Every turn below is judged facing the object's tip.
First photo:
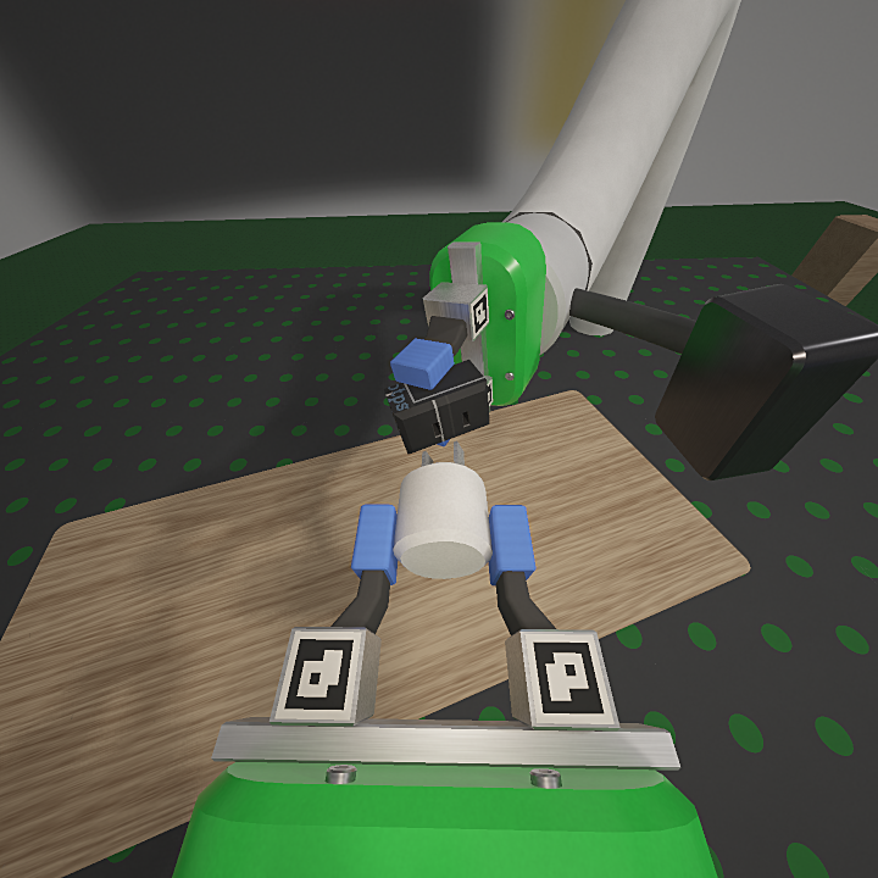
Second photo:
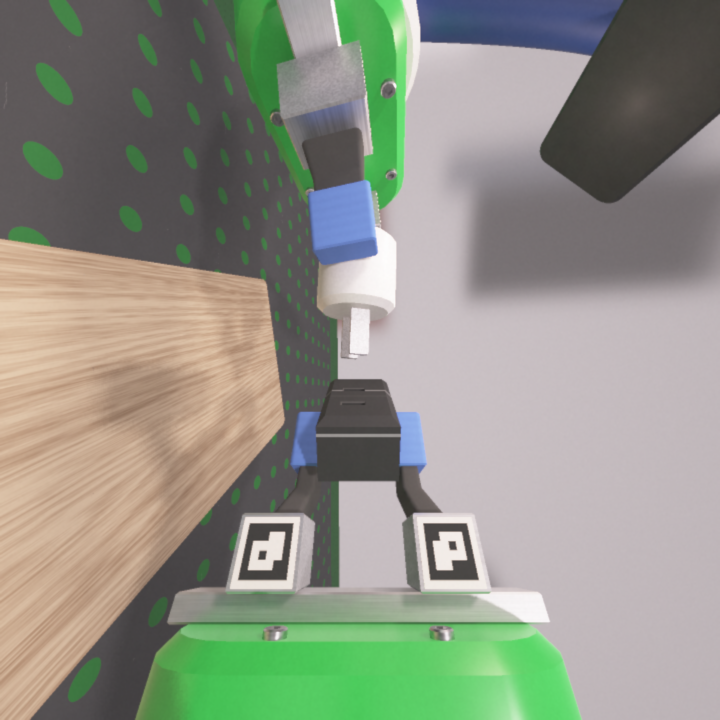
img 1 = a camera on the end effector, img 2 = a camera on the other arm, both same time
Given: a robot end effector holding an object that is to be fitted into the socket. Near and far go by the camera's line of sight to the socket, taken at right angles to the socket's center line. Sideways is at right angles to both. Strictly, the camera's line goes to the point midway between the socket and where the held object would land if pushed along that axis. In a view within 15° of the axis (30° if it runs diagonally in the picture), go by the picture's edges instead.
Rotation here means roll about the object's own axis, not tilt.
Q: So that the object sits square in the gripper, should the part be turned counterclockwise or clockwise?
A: counterclockwise
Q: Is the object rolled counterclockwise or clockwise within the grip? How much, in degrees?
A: clockwise, 25°
